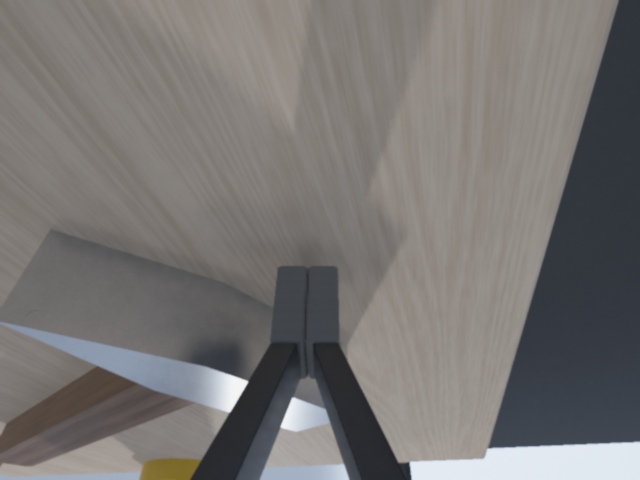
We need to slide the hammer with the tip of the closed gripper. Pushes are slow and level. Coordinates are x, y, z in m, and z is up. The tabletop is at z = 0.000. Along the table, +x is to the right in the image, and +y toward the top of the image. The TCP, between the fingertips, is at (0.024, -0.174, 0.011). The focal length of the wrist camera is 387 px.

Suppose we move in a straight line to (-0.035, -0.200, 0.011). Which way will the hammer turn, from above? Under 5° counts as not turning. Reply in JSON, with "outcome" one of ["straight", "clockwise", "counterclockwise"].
{"outcome": "counterclockwise"}

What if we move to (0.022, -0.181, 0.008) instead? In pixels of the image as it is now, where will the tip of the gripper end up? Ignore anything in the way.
(303, 294)

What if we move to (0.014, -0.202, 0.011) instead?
(285, 332)

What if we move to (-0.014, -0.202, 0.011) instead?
(207, 330)
